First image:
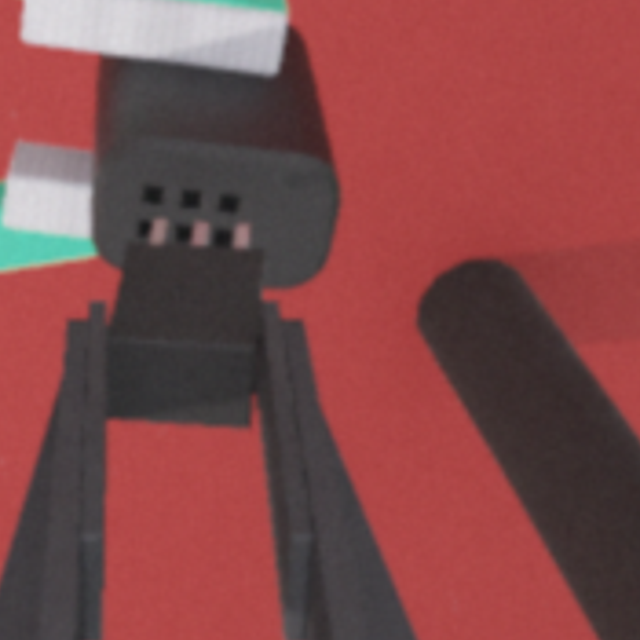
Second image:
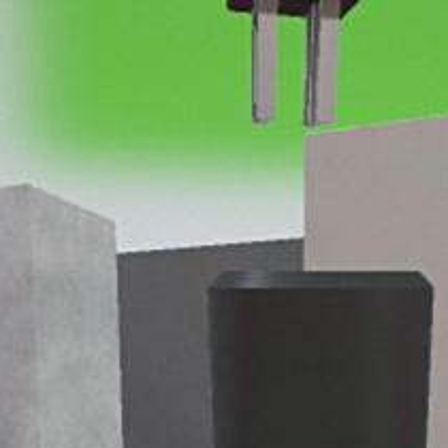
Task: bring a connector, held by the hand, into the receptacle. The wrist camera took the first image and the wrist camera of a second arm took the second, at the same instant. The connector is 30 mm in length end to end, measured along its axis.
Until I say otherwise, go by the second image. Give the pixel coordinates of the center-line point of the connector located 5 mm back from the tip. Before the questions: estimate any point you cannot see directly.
(291,58)

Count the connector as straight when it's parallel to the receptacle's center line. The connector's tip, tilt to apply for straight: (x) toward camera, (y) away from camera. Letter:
x

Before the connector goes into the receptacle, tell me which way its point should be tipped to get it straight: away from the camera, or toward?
Toward

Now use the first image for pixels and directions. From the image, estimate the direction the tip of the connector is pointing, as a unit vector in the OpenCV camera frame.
[0.11, -0.58, 0.81]

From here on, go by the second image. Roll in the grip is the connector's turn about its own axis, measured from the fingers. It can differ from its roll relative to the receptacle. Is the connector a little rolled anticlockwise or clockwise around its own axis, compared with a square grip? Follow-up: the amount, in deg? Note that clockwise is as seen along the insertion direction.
0.1° anticlockwise

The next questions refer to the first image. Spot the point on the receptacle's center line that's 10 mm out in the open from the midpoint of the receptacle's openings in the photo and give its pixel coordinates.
(191,254)

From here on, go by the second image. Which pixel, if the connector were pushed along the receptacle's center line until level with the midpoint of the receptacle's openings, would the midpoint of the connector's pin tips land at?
(291,271)

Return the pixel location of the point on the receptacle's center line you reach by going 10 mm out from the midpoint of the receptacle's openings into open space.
(321,155)

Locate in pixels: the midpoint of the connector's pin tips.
(289,122)

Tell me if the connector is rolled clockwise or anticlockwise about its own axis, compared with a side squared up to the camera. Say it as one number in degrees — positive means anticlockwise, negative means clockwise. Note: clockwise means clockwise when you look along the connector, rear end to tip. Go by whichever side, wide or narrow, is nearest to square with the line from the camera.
5.3

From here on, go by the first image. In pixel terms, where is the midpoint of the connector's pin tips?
(201,245)

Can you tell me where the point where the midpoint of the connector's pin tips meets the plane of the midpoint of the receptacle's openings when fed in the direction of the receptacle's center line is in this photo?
(198,199)

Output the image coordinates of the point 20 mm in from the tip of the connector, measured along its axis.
(187,333)

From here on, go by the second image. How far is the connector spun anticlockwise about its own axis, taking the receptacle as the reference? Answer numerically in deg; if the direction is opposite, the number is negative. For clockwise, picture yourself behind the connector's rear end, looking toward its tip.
7.4

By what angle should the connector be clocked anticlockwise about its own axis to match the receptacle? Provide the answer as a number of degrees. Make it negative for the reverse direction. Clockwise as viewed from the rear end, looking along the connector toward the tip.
-7.4

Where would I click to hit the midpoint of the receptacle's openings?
(321,271)

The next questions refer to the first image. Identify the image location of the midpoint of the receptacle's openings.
(189,218)

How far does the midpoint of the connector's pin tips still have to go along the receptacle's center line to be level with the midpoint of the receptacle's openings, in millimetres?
12.8 mm

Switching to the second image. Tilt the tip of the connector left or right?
Right

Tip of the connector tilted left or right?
Left

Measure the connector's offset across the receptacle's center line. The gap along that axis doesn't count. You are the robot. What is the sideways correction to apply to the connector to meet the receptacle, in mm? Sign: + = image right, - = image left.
+2.9 mm

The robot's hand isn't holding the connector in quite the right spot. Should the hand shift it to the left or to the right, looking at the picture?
It should shift it to the right.

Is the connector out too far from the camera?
Yes

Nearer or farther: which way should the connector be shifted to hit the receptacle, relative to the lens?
Nearer
